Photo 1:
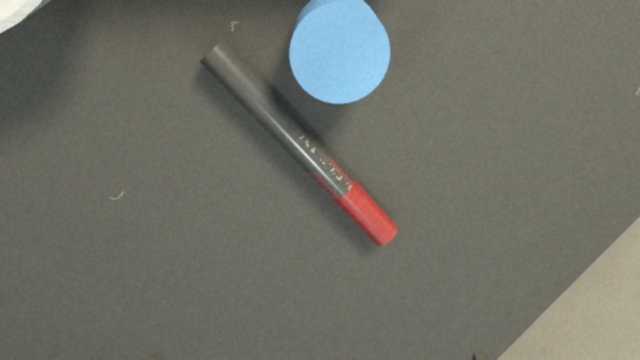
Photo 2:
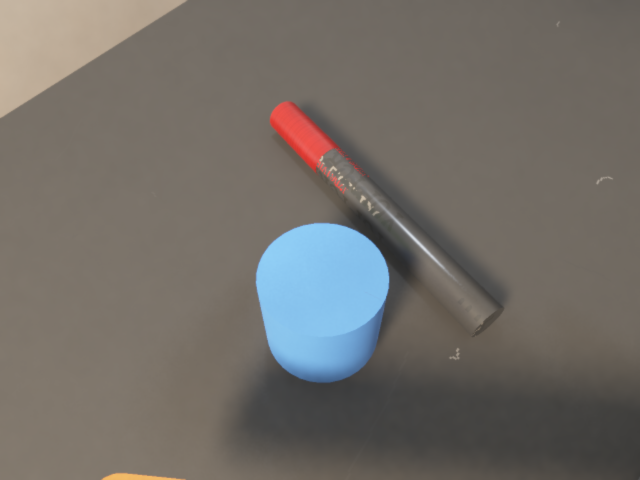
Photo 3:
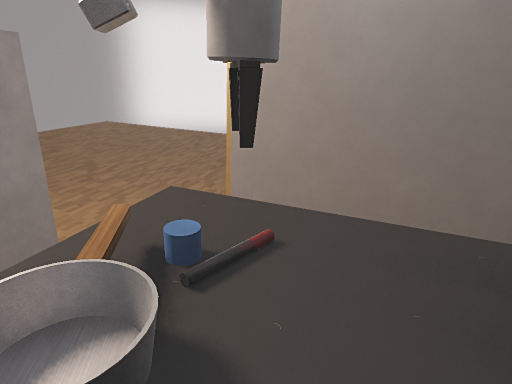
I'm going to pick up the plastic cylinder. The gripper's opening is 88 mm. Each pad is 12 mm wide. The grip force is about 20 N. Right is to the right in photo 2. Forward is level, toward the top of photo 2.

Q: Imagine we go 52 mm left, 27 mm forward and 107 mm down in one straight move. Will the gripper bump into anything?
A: No
